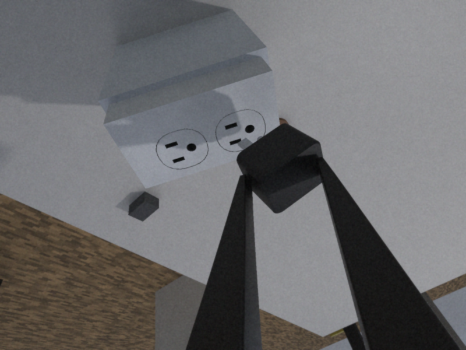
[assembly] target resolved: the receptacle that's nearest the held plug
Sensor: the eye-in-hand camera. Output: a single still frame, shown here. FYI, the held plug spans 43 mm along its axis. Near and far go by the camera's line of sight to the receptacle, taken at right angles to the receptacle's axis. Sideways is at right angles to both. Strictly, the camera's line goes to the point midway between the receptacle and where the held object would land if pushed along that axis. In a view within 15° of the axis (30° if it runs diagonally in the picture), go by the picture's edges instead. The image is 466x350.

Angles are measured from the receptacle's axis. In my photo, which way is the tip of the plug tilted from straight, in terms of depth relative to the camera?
Away from the camera
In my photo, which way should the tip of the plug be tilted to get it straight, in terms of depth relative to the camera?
Toward the camera
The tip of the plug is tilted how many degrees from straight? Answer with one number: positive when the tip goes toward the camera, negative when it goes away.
-2°
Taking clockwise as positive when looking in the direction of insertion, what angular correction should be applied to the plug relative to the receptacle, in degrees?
7°
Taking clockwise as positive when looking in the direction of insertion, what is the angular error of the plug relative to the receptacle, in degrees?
-7°
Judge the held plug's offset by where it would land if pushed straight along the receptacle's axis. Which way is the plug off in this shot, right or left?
It's off to the right.
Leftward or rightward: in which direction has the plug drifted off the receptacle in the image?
Rightward
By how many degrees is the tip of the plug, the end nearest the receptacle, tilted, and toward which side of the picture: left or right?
18° to the left
